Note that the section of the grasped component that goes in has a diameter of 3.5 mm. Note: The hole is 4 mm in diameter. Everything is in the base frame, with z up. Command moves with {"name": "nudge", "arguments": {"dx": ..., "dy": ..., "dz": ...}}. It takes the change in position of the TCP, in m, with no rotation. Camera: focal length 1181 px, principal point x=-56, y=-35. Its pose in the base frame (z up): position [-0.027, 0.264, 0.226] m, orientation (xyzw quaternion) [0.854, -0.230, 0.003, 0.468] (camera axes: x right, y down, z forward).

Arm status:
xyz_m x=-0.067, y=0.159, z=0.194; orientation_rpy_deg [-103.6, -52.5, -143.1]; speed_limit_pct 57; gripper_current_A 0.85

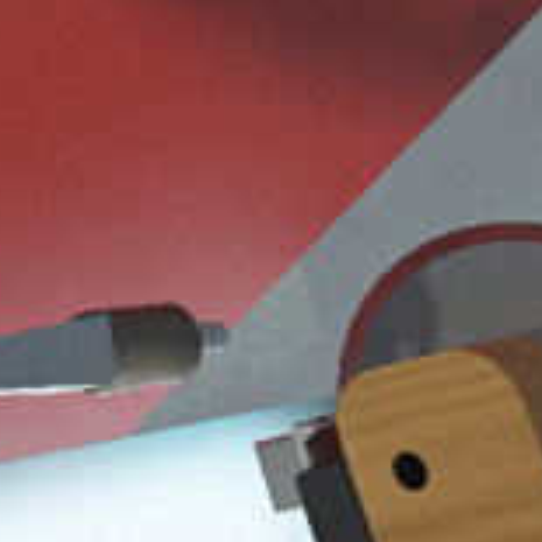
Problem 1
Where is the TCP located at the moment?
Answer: x=-0.067, y=0.159, z=0.194
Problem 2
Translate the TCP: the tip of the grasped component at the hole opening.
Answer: {"name": "nudge", "arguments": {"dx": 0.015, "dy": 0.002, "dz": 0.021}}
